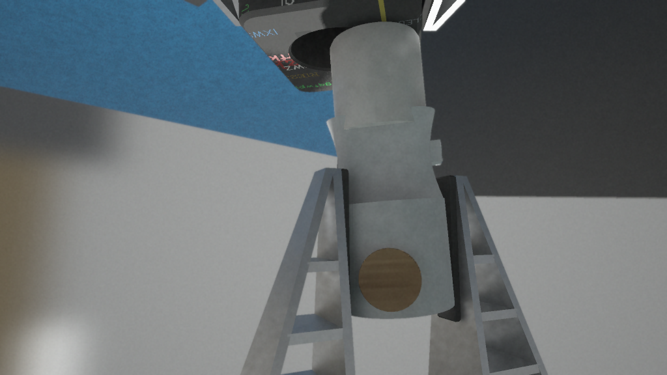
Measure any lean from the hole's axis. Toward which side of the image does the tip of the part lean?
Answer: Left
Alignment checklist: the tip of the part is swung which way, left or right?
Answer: left
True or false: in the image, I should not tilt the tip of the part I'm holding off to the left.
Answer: True
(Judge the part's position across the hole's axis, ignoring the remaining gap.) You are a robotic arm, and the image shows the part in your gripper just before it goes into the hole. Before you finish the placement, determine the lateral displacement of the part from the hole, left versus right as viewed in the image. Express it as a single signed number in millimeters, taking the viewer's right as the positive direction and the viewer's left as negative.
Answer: +8.4 mm
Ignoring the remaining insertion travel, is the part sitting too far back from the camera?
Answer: No.
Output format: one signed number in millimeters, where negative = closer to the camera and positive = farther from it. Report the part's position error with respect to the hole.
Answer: -5.5
